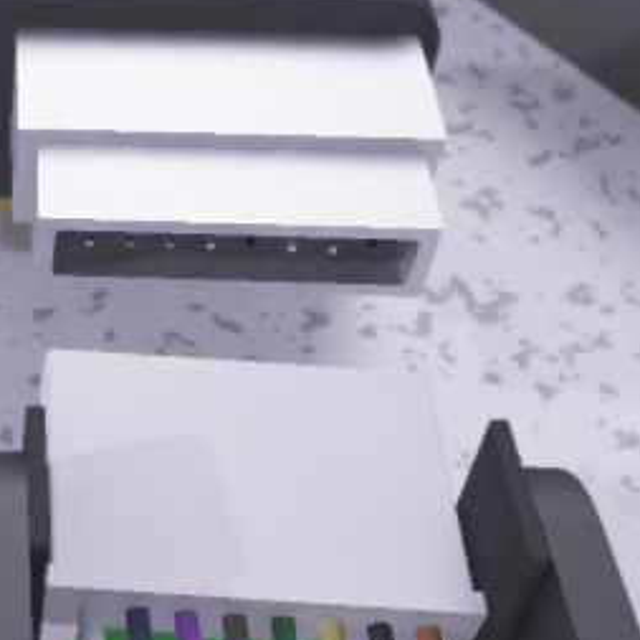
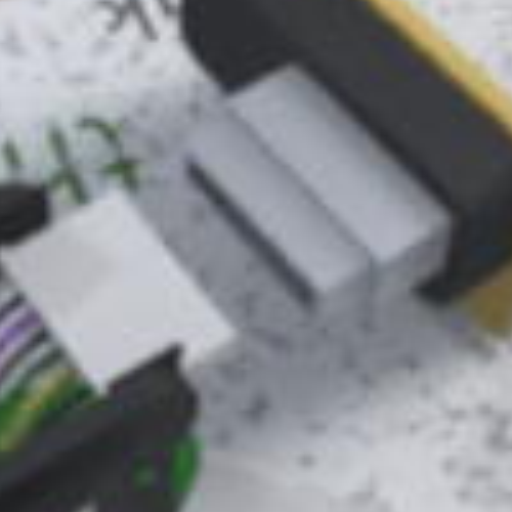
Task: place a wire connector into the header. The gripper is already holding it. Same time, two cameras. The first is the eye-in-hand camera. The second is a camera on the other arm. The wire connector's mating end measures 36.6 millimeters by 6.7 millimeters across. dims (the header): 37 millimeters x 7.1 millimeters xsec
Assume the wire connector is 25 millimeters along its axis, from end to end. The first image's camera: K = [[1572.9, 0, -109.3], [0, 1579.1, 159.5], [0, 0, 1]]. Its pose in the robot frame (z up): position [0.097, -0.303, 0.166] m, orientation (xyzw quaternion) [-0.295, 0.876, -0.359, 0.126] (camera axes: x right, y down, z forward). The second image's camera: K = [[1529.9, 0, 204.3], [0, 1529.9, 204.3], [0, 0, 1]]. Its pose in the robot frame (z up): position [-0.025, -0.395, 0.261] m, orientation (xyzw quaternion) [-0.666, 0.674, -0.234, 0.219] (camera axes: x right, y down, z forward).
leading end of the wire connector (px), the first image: (231, 379)
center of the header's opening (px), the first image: (232, 258)
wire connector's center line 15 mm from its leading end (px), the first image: (246, 517)
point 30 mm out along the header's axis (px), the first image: (268, 510)
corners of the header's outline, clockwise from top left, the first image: (55, 229), (421, 240), (406, 285), (50, 275)
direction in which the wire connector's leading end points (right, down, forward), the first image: [0.05, -0.74, 0.67]
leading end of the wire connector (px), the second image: (175, 268)
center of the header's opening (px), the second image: (248, 232)
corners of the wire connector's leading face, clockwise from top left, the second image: (116, 187), (237, 335), (236, 353), (117, 207)
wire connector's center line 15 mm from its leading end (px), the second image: (103, 312)
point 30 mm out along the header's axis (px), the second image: (107, 314)
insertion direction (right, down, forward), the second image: [0.81, -0.46, 0.37]
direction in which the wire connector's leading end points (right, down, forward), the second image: [0.81, -0.48, 0.33]
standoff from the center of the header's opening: 14.8 mm
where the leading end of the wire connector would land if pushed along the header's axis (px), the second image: (243, 229)
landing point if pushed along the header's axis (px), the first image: (216, 263)
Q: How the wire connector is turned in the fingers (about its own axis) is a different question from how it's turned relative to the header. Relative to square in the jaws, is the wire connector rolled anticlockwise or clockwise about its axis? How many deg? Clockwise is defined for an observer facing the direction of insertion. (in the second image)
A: 3° clockwise
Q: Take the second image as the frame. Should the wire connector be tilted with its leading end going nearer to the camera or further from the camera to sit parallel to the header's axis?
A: further
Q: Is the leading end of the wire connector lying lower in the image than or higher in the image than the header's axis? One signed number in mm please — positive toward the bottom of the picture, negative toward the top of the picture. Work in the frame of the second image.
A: -0.9
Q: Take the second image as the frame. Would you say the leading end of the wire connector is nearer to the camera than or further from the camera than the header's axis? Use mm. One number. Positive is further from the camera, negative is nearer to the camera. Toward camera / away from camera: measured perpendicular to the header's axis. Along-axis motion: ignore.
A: +1.6
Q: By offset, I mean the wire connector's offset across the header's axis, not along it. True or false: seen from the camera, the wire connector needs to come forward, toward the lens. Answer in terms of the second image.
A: True
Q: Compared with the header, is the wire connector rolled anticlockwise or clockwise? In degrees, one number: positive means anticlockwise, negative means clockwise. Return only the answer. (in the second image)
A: -3
